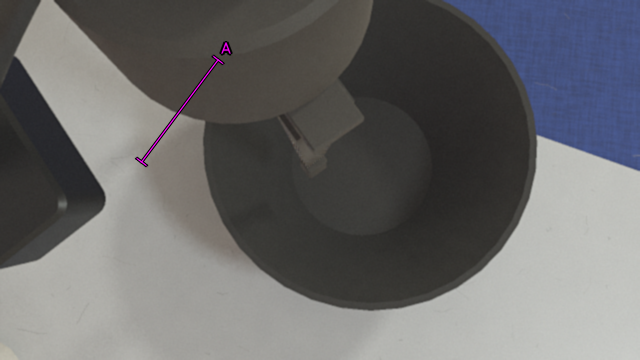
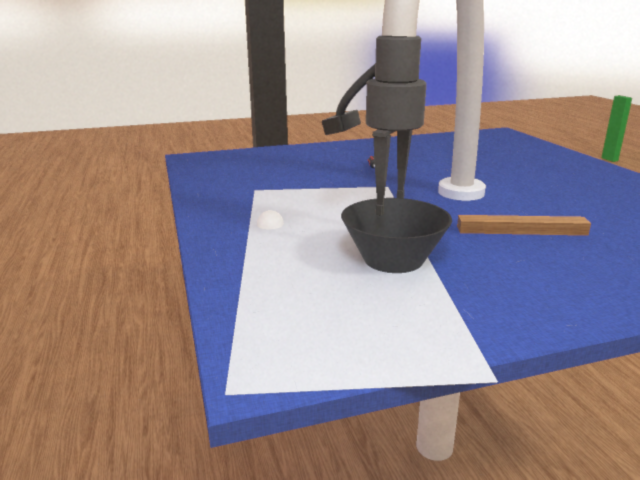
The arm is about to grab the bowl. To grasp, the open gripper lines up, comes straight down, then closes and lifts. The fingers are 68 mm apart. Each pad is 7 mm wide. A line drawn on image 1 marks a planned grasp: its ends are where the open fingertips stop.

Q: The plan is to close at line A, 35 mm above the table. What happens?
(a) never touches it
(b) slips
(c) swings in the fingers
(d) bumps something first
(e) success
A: a
